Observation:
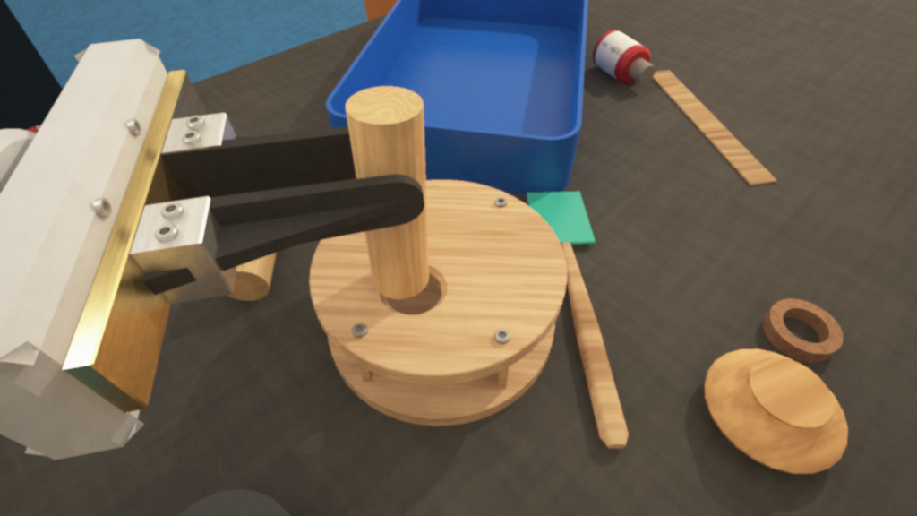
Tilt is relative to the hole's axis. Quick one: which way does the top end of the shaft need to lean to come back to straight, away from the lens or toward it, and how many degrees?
Toward the lens, 2°
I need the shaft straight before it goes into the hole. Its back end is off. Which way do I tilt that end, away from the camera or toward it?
Toward the camera.
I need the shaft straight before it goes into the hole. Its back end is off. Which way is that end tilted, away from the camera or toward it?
Away from the camera.
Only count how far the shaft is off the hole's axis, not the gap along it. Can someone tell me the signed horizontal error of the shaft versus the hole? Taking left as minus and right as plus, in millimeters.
-4.1 mm
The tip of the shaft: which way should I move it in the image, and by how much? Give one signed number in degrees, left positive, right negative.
-2°
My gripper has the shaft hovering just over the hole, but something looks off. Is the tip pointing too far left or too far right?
Too far left.
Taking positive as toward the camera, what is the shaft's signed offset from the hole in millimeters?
-4.9 mm
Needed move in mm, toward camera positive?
4.9 mm
